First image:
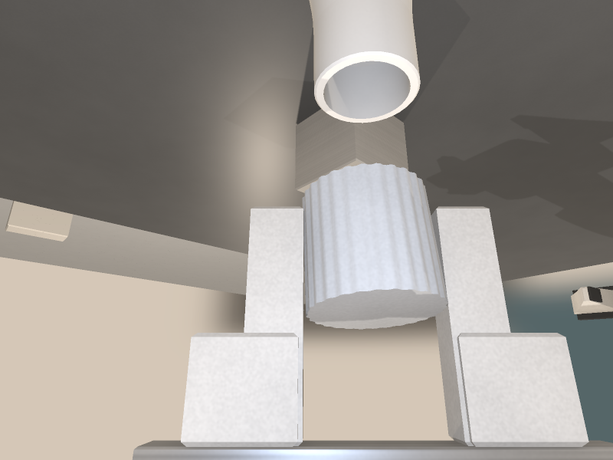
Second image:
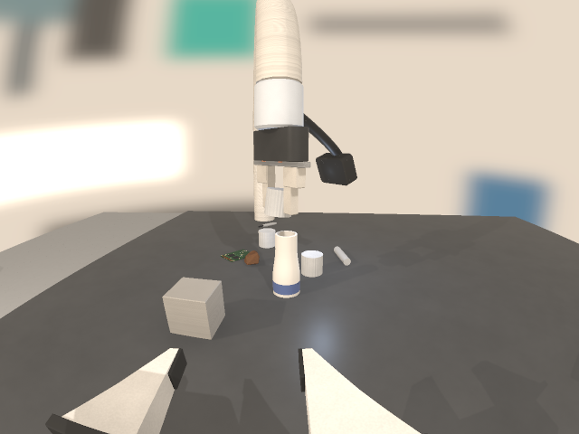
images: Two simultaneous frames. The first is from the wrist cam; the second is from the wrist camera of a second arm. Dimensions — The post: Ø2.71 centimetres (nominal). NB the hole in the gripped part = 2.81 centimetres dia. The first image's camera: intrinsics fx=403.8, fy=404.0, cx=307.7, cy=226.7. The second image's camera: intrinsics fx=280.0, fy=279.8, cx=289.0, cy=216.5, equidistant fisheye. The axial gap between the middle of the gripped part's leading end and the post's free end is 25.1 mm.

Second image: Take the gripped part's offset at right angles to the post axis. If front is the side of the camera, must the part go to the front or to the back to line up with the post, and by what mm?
To the back, 6.0 mm.

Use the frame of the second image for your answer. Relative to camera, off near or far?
Near

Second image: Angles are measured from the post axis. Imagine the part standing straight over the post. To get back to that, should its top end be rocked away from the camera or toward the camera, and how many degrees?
Toward the camera, 2 degrees.

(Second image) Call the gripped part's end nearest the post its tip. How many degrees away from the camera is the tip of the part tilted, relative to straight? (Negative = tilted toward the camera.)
-2°

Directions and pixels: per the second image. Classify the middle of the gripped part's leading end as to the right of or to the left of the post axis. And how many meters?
Left, 0.0098 m

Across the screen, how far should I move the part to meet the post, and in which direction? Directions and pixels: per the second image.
9.8 mm to the right

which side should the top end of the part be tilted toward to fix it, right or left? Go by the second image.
left

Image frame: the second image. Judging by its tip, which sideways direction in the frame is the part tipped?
Left
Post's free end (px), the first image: (366, 92)
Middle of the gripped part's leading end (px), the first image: (362, 200)
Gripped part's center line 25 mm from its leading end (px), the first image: (373, 291)
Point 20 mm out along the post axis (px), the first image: (370, 160)
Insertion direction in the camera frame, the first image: [0.00, -0.93, 0.36]
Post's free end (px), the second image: (286, 233)
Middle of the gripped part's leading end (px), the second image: (277, 214)
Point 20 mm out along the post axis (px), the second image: (286, 217)
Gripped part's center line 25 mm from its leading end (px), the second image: (280, 193)
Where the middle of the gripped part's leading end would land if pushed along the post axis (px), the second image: (278, 235)
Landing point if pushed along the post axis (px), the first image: (358, 119)
